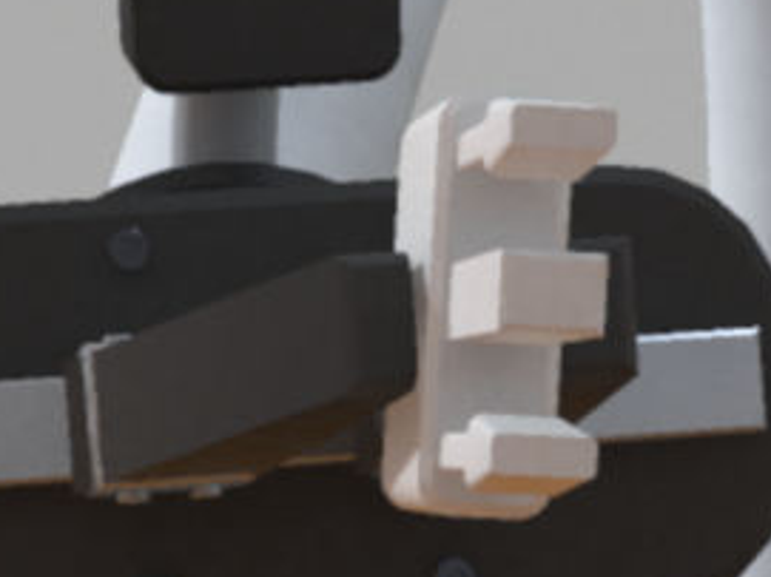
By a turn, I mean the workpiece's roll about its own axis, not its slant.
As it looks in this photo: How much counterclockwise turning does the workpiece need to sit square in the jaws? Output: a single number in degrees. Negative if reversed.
7
